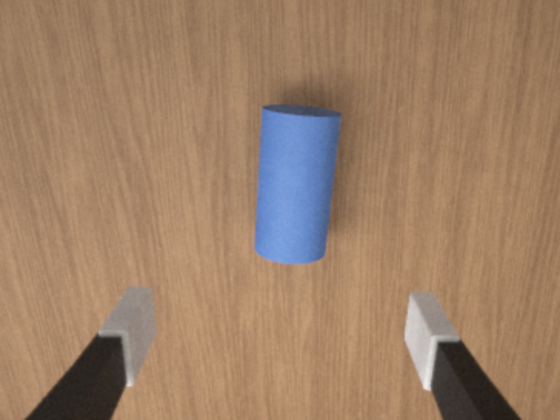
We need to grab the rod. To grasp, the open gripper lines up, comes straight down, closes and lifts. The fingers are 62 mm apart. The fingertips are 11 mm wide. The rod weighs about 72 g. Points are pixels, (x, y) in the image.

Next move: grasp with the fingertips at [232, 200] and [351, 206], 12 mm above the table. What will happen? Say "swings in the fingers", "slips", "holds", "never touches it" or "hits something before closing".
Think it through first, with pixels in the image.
Way in: clear.
The fingers overlap it by 25 mm from their tips.
Width at the pads: 37 mm
Once gripped, the pads press on it head-on.
Weight: about 72 g
Center of mass: [295, 183], 13 mm horizontally from the middle of where it's gripped
The pads can hold that.
Answer: holds
